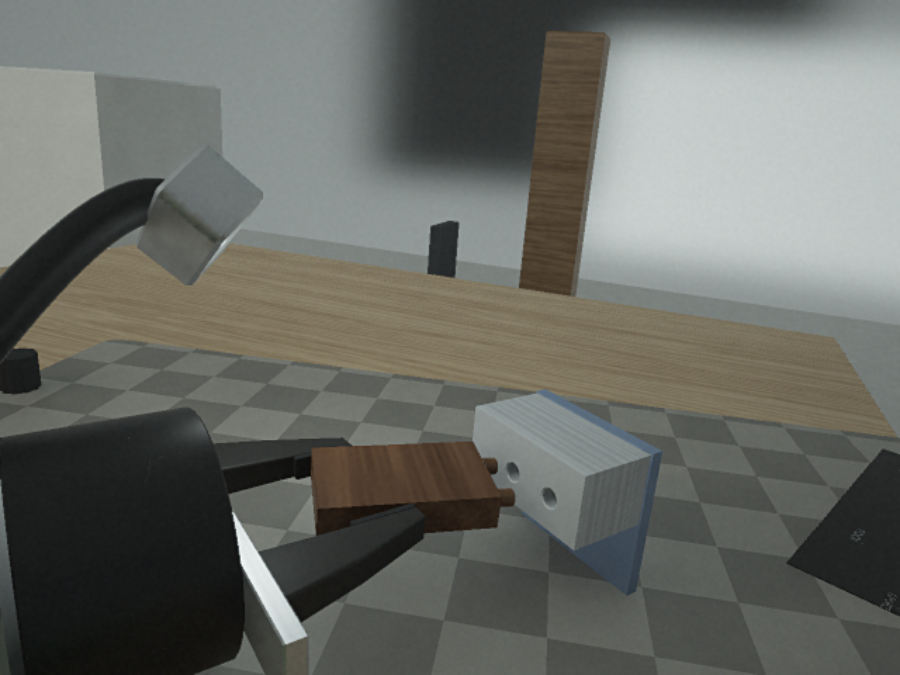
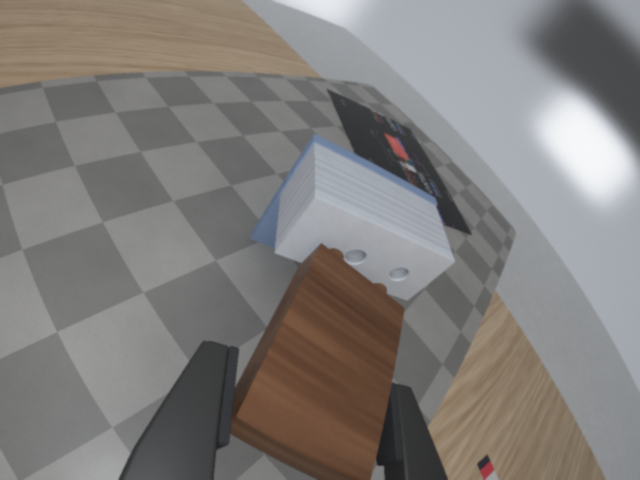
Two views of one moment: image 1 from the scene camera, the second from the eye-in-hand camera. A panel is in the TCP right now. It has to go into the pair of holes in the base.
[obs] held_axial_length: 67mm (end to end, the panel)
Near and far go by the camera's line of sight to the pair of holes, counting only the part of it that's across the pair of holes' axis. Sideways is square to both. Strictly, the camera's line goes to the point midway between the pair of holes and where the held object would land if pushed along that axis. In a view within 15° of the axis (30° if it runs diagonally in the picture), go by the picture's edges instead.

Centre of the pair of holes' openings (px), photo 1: (530, 485)
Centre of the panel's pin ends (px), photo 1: (504, 480)
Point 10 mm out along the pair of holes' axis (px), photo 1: (508, 491)
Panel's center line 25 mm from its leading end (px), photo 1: (436, 484)
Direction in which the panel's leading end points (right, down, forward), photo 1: [0.97, 0.00, 0.26]
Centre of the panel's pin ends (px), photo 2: (357, 271)
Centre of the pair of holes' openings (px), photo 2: (378, 266)
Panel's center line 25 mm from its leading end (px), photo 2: (340, 325)
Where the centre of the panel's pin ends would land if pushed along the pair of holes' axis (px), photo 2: (356, 261)
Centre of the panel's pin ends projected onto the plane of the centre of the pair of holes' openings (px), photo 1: (514, 477)

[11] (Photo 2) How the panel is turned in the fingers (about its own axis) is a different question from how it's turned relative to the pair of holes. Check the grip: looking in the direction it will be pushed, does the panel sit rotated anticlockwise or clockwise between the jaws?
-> It sits rotated clockwise between the jaws.

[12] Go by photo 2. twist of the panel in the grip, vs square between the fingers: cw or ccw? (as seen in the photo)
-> cw

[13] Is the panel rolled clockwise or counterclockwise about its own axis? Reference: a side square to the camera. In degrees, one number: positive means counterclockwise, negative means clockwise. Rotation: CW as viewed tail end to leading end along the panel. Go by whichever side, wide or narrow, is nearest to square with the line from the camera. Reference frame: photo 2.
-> -26

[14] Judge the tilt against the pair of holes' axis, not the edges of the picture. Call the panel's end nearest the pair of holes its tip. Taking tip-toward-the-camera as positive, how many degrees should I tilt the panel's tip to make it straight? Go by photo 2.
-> 14 degrees

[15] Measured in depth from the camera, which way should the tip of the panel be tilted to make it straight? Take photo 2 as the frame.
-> Toward the camera

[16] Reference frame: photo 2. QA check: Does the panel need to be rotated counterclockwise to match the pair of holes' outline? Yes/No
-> Yes

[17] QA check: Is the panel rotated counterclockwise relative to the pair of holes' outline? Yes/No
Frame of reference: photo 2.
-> No

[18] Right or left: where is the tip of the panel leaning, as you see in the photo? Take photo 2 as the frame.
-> right

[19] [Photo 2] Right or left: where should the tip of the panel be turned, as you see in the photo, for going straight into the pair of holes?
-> left

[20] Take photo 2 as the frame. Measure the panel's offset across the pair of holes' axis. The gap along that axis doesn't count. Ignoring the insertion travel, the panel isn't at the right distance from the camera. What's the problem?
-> It's too close to the camera.

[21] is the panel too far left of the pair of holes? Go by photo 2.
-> yes

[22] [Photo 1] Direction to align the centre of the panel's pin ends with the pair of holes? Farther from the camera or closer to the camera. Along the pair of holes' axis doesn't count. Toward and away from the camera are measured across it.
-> Closer

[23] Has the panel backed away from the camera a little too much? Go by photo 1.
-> Yes
